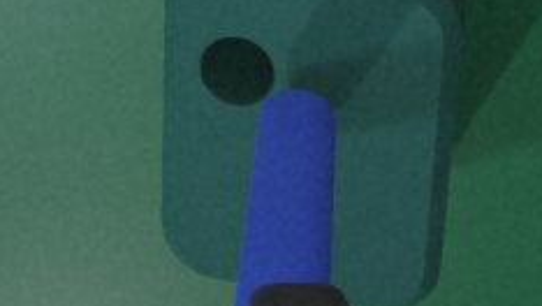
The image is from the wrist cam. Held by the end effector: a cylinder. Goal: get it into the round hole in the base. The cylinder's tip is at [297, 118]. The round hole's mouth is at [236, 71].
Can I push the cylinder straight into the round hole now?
No. Tilt the cylinder's tail end 8° to the left and 4° nearer to the camera, pivoting on its tip. Shift the cylinder 8.9 mm to the left and 1.0 mm nearer to the camera. Then push it straight in.
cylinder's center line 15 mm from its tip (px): [290, 198]
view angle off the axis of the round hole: 29°
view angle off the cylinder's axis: 35°
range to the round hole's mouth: 15.8 cm
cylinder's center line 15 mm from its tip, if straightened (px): [275, 184]
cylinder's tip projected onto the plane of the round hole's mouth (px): [301, 106]
